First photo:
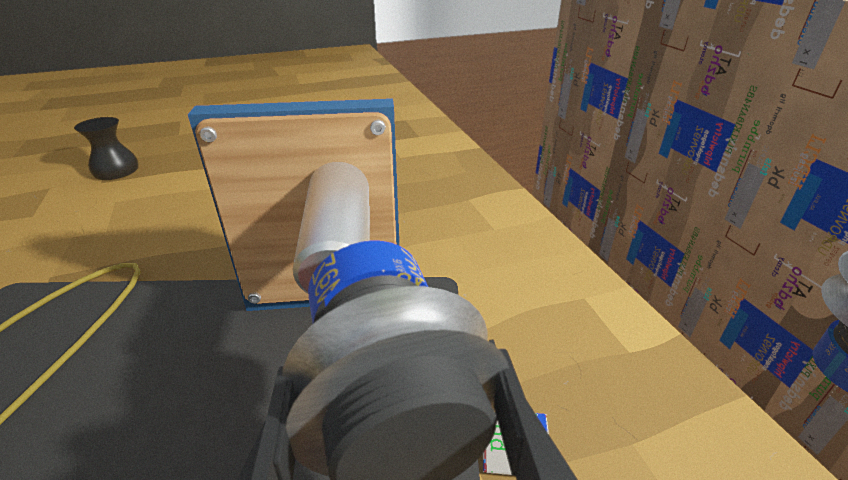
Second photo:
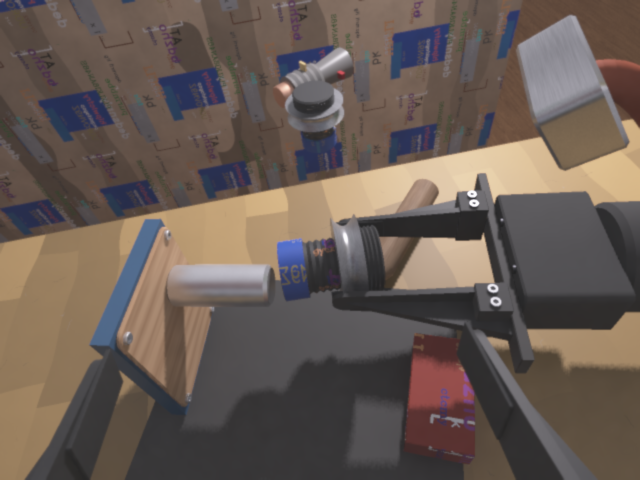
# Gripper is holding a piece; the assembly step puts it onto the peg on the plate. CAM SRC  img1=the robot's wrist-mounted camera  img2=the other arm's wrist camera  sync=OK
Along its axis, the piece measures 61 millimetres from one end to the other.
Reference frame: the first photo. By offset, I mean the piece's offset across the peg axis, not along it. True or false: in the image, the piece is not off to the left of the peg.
True
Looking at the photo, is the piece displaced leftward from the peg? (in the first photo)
No
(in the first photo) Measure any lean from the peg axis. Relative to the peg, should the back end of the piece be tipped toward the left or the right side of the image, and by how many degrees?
Toward the left side, 11 degrees
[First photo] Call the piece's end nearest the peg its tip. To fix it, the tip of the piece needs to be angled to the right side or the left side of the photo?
It needs to be angled to the right side.
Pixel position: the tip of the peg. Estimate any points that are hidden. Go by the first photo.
x=331, y=275
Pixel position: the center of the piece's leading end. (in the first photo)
x=365, y=286
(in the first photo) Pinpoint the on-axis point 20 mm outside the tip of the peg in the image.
x=327, y=318
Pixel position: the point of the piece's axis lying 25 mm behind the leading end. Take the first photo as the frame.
x=382, y=341
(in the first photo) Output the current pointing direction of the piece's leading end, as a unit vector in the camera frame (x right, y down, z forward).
[-0.29, -0.57, 0.77]
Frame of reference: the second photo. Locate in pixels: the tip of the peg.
x=271, y=285
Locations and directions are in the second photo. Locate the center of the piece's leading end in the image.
x=282, y=271
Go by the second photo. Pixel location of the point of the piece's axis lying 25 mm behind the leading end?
x=321, y=265
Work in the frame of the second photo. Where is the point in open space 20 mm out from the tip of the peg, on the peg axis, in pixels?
x=304, y=285
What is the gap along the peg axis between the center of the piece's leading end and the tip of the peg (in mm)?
5 mm
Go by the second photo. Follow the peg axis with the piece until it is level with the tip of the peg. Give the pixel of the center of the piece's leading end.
x=274, y=271
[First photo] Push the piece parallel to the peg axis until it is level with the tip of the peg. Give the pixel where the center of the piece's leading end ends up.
x=365, y=276
